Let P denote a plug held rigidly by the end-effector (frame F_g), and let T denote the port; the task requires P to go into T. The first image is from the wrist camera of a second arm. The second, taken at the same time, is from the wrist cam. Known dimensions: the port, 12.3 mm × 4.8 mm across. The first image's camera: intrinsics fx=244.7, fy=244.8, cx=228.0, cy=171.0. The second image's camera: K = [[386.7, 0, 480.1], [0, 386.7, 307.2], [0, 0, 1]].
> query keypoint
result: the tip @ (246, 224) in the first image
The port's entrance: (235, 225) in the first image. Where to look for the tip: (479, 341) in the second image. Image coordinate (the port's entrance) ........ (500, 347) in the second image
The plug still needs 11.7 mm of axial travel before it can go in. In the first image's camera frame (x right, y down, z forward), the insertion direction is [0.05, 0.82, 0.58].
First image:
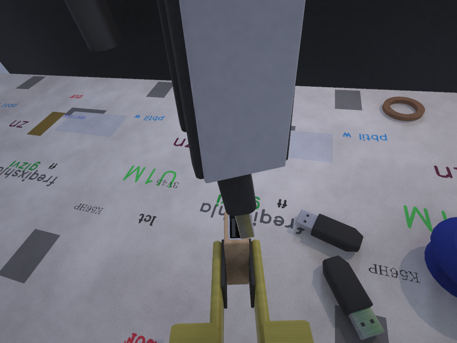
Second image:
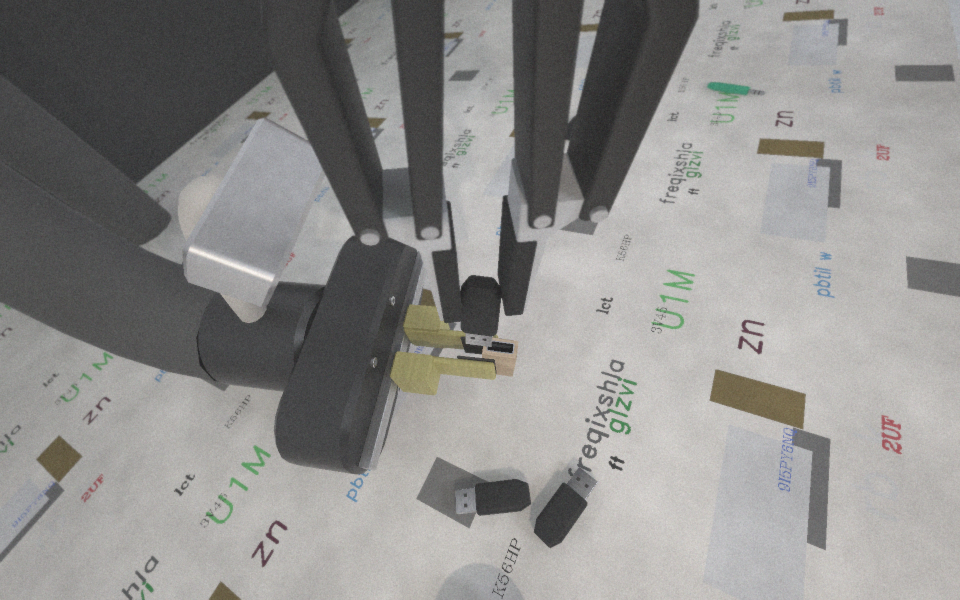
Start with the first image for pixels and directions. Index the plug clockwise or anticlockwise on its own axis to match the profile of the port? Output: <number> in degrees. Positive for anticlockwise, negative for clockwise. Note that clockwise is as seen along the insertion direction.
0
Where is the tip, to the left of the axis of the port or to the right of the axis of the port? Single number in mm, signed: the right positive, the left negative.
+3.9
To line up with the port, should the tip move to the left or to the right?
left
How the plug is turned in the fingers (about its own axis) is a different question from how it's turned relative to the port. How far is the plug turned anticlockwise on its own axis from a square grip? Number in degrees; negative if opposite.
-15
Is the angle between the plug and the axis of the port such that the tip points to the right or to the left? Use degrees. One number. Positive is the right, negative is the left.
+9
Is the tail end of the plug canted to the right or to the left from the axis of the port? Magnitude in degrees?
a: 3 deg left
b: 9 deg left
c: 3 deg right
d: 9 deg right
b
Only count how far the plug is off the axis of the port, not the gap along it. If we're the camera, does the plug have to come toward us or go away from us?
away from us
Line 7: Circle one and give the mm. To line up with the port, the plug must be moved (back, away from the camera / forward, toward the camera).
Back, away from the camera, 9.9 mm
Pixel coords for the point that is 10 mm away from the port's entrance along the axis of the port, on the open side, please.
(234, 207)
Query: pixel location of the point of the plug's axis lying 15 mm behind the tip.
(238, 190)
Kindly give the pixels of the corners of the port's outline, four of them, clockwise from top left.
(229, 215), (241, 214), (242, 238), (229, 238)
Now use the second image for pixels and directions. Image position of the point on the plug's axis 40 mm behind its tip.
(481, 284)
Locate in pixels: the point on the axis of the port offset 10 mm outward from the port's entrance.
(501, 338)
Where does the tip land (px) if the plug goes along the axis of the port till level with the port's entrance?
(479, 351)
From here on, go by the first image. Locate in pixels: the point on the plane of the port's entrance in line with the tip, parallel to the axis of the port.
(246, 246)
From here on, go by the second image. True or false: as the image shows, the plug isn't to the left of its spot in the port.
False
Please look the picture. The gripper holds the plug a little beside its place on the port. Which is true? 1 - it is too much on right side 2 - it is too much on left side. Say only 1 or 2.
2
